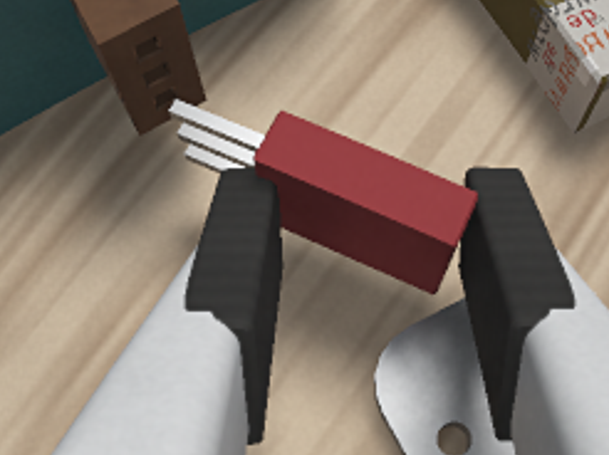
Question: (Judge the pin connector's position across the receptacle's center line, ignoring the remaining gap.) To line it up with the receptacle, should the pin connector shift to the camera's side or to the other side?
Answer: the camera's side

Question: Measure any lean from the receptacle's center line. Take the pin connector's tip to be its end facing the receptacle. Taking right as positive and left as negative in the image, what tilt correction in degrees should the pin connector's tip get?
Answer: 34°

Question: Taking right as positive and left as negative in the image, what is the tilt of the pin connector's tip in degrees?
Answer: -34°

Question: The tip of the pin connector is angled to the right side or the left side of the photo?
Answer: It is angled to the left side.

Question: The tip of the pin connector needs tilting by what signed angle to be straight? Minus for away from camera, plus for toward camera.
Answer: -5°
